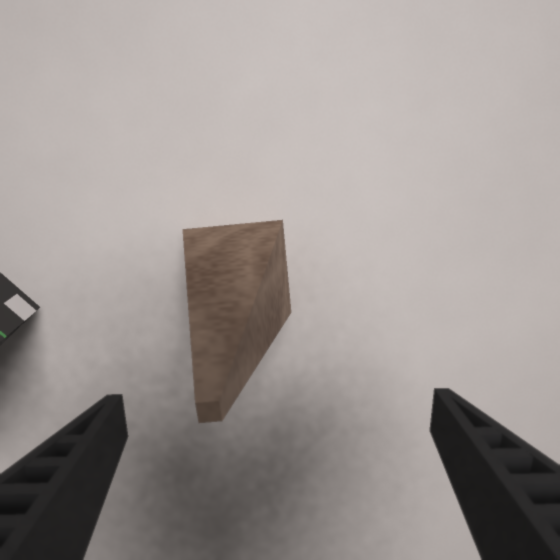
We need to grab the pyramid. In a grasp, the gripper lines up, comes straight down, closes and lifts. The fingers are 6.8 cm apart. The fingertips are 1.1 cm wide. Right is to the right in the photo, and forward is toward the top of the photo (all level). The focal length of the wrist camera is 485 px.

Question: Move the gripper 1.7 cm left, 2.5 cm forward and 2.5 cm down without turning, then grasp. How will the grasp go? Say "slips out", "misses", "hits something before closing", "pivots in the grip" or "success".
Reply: misses
